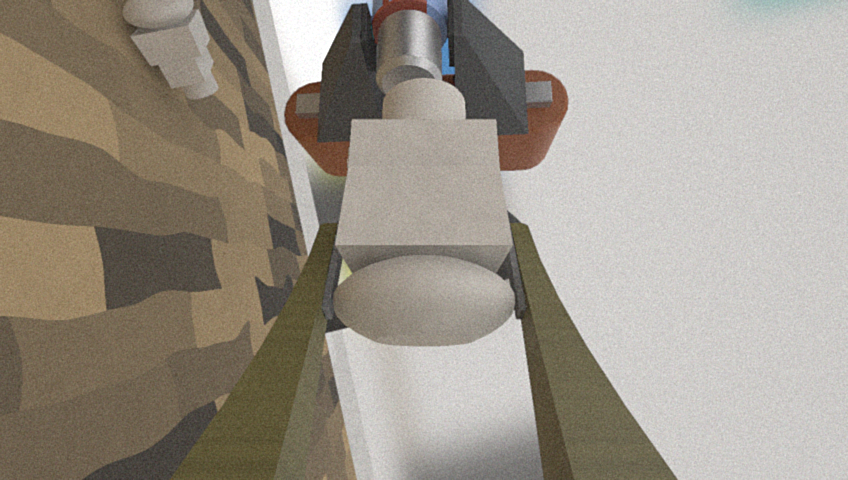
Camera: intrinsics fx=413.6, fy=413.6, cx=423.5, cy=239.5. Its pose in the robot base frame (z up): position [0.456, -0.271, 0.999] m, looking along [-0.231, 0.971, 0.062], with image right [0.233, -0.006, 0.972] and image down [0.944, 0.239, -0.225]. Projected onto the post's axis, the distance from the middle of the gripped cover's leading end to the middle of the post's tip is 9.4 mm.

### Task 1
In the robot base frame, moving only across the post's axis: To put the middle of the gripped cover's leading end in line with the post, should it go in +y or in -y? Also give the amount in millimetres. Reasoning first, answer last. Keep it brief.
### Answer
Move right ≈ -5.0 mm, along [0.24, 0.02, 0.97]
Move away from the camera ≈ 0.8 mm, along [0.11, 0.99, -0.04]
y: -5.0 × 0.02 + 0.8 × 0.99 = 0.7 mm
So: +y, 0.7 mm
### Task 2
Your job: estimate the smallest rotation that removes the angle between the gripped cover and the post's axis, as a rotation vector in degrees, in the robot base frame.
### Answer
[0, 0, 0]
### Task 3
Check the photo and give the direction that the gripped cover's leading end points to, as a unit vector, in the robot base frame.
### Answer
[-0.97, 0.12, 0.23]
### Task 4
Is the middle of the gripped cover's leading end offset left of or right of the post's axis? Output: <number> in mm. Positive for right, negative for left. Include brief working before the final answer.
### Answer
Leading end at (424, 106), post at (409, 85)
Gap along the axis ≈ 9.4 mm
Pushed straight on, it lands at (424, 83)
Its miss has a component of 14.8 px right
Scale that way ≈ 2.94 px/mm
Offset = 14.8 / 2.94 = 5.0 mm
So: +5.0
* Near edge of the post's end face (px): (408, 65)
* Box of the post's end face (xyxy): [381, 65, 436, 103]
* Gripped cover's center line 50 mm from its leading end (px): (424, 249)
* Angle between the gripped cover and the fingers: 22 deg
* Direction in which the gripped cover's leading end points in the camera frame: [0.00, -0.94, 0.35]
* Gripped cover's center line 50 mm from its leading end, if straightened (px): (424, 249)
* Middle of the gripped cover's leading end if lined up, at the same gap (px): (408, 108)
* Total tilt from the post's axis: 0 deg
